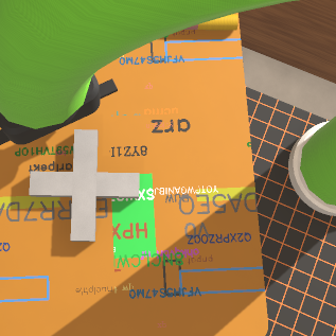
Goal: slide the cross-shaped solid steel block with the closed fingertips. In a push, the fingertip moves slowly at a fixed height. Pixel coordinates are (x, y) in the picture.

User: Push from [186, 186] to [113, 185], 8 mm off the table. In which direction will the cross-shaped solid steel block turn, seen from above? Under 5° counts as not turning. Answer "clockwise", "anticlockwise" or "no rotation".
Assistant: no rotation
